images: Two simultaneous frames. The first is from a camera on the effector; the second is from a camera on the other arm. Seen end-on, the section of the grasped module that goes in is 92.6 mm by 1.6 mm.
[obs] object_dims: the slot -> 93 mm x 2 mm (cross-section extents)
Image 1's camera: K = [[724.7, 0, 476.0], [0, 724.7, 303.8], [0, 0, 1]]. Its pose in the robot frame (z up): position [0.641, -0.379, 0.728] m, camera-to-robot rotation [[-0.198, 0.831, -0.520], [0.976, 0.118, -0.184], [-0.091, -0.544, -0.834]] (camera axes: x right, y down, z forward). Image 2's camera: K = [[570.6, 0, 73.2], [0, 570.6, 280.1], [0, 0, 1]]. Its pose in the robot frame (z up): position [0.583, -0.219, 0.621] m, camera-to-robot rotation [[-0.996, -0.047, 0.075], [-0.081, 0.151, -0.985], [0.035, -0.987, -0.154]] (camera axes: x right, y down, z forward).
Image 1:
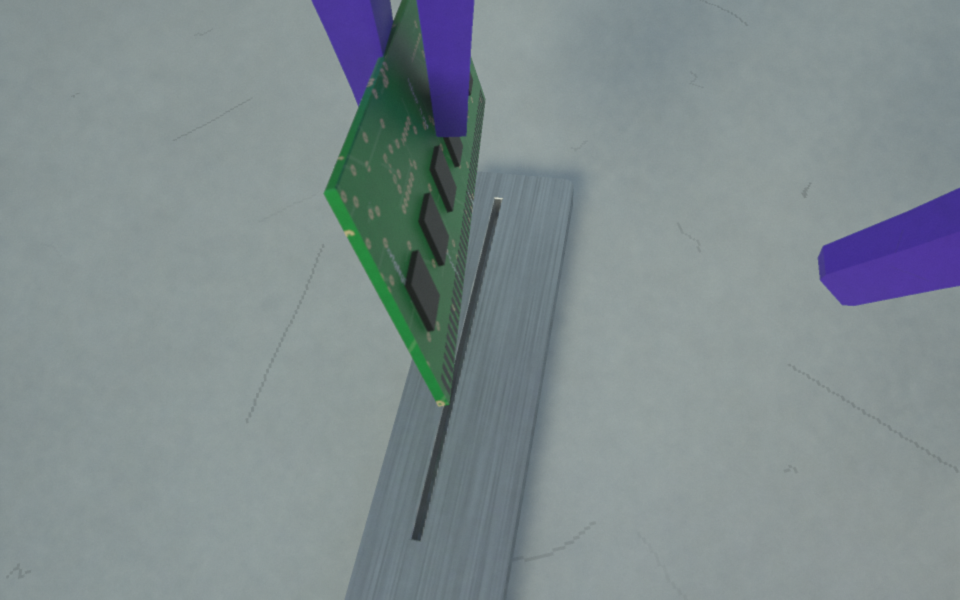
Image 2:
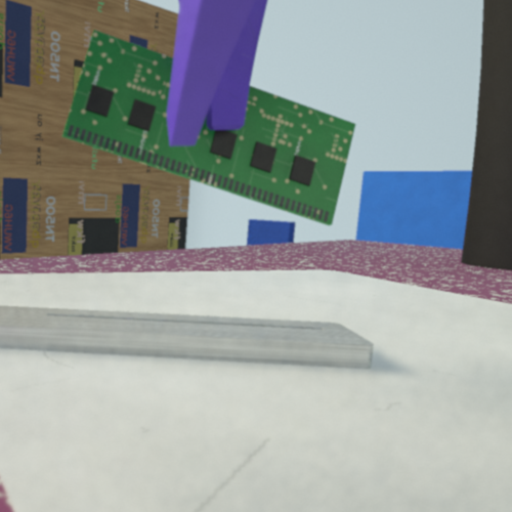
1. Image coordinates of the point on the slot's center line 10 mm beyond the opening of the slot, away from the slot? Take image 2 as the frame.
(184,292)

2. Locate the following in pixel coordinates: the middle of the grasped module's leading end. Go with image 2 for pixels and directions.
(200,182)

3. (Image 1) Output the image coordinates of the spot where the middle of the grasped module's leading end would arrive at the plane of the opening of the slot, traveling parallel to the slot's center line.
(488,341)

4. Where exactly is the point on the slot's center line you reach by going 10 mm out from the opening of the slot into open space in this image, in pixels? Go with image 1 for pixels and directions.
(458,323)

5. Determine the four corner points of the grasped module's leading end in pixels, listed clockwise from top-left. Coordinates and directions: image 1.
(478,106), (485,104), (451,392), (440,394)

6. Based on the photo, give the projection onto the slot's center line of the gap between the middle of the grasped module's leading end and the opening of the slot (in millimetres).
46.9

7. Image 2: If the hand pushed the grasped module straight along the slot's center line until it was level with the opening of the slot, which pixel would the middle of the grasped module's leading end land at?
(190,325)

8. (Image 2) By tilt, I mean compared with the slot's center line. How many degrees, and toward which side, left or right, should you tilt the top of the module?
10.6 degrees, left

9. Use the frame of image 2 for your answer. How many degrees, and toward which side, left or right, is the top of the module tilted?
10.6 degrees, right

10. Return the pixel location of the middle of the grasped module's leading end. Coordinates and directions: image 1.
(468,214)

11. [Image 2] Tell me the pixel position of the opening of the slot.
(182,321)

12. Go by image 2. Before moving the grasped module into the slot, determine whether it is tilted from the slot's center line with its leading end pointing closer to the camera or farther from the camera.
closer

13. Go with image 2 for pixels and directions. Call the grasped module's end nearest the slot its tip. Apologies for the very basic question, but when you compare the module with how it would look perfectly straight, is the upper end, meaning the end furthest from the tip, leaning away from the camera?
Yes

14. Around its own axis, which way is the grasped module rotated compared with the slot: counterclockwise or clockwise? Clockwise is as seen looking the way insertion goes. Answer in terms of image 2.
counterclockwise

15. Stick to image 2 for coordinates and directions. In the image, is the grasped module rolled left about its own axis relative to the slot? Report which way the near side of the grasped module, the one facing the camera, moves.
no

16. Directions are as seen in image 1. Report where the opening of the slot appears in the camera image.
(462,345)

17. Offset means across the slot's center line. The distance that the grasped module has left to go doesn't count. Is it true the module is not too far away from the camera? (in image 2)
Yes

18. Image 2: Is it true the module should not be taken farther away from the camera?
No

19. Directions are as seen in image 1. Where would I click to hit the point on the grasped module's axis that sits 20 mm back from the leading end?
(430,119)
